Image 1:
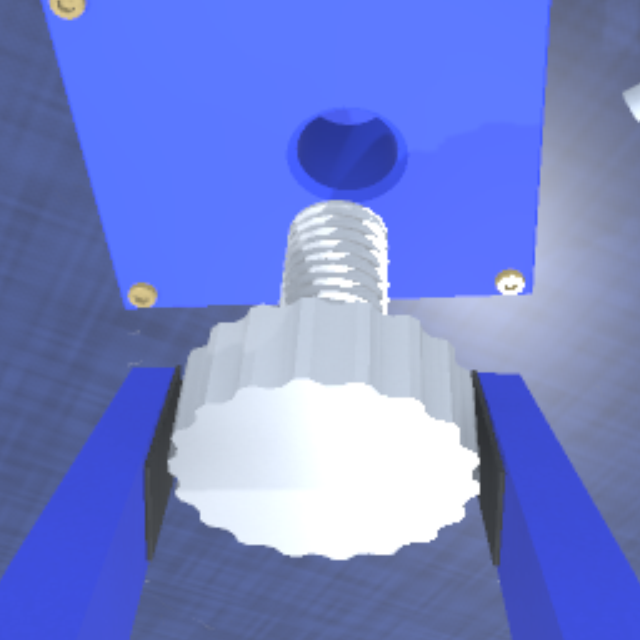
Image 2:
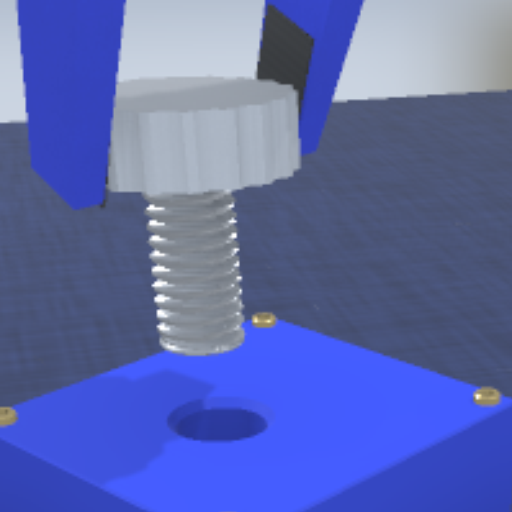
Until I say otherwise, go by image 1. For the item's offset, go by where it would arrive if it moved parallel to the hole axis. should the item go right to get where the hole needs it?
yes
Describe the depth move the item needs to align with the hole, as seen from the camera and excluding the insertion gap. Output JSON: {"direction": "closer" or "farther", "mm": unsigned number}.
{"direction": "closer", "mm": 7.0}
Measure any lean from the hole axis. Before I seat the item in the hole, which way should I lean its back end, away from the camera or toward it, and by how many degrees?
Toward the camera, by 3 degrees.
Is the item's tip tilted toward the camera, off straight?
Yes.
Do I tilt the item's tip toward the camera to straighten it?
No.
